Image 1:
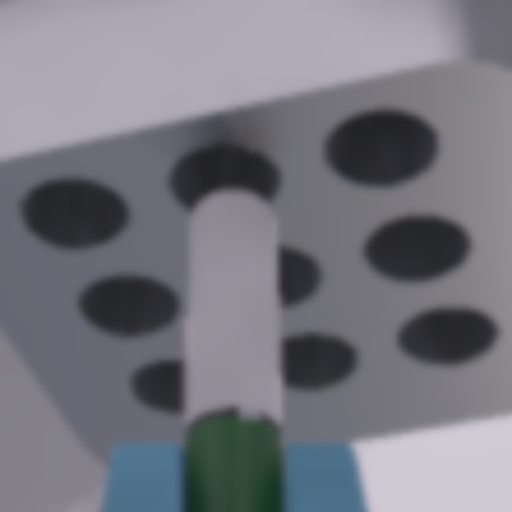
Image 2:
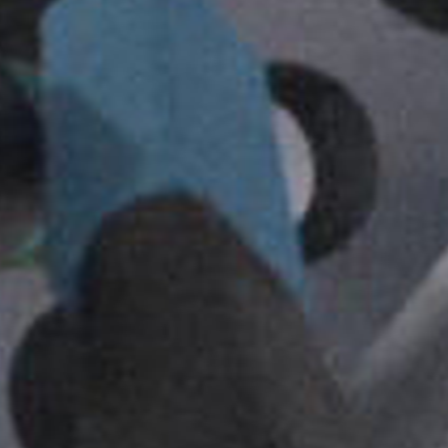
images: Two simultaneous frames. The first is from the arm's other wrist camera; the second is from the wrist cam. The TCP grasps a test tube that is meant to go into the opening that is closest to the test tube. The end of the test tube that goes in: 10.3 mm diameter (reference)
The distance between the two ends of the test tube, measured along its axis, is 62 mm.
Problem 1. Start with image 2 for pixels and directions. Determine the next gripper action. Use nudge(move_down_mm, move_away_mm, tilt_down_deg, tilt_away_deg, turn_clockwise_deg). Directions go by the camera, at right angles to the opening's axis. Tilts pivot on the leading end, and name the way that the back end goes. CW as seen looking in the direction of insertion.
nudge(-0.6, -0.8, 0, 0, 0)
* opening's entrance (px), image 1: (224, 183)
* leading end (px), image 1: (232, 216)
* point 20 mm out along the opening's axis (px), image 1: (224, 314)
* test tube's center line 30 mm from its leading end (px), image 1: (233, 429)
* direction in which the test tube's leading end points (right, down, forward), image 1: [-0.01, -0.73, 0.68]
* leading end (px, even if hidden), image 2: (239, 173)
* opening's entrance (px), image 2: (275, 165)
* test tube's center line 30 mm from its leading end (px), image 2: (74, 168)
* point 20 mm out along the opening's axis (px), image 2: (179, 161)
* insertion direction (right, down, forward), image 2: [0.39, 0.15, 0.91]
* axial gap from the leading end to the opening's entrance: 0.0053 m
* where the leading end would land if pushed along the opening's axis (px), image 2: (263, 174)
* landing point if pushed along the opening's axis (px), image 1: (232, 183)
